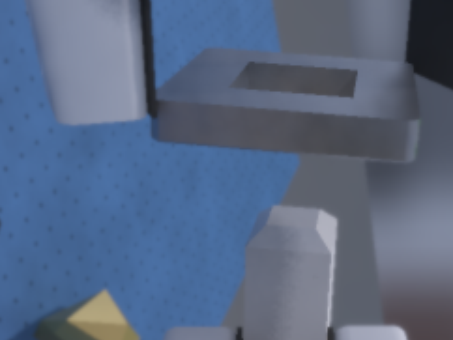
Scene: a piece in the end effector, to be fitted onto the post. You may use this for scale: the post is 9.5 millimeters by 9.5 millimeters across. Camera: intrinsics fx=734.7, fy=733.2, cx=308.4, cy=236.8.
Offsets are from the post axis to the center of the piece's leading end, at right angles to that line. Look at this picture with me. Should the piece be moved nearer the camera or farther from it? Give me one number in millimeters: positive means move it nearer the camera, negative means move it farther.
+8.0 mm

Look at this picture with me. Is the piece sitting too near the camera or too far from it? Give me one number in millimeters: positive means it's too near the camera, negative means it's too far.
-8.0 mm
